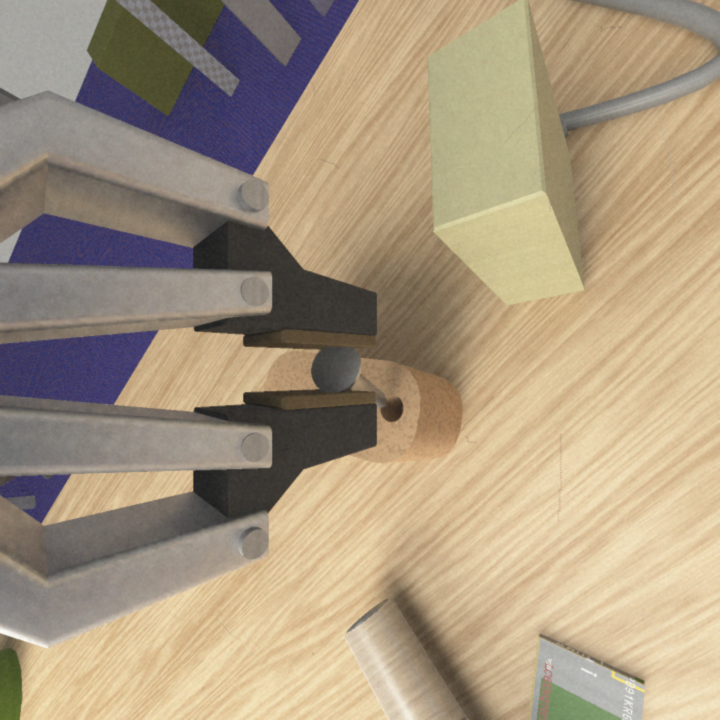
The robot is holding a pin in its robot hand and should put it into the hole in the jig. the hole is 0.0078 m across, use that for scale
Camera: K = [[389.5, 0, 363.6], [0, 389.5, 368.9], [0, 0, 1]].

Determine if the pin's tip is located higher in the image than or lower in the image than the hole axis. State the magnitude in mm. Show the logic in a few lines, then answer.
Tip at (384, 405), hole at (391, 408)
Gap along the axis ≈ 1.3 mm
Pushed straight in, it lands at (387, 405)
Its miss has a component of 2.4 px up in the image
Scale that way ≈ 3.48 px/mm
Offset = 2.4 / 3.48 = 0.7 mm
Answer: Higher, 0.7 mm

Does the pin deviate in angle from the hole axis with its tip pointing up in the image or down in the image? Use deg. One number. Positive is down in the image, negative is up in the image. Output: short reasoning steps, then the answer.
Tip at (384, 405)
30 mm back along its center line: (345, 375)
If it were straight, that would be at (313, 394)
The difference has a component of 23.4 px up in the image
At about 4.51 px/mm, that's 23.4 / 4.51 = 5.2 mm
Its tail end leans asin(5.2 / 30) = 10° that way, so its tip points down in the image
Answer: 10

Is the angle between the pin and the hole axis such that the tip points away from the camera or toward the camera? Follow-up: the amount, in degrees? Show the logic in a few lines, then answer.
Tip at (384, 405)
30 mm back along its center line: (345, 375)
If it were straight, that would be at (313, 394)
The difference has a component of 24.6 px toward the camera
At about 3.4 px/mm, that's 24.6 / 3.4 = 7.2 mm
Its tail end leans asin(7.2 / 30) = 14° that way, so its tip points away from the camera
Answer: Away, 14°

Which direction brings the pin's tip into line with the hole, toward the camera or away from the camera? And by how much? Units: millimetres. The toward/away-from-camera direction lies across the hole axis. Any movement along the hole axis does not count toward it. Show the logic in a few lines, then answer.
Tip at (384, 405), hole at (391, 408)
Gap along the axis ≈ 1.3 mm
Pushed straight in, it lands at (387, 405)
Its miss has a component of 4.7 px away from the camera
Scale that way ≈ 2.95 px/mm
Offset = 4.7 / 2.95 = 1.6 mm
Answer: Toward, 1.6 mm

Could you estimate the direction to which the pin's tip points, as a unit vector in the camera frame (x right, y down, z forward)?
[0.34, 0.30, 0.89]

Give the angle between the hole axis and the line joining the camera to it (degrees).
32°

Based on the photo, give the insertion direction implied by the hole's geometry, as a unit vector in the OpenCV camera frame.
[0.58, 0.15, 0.80]

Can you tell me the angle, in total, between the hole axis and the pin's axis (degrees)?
17°
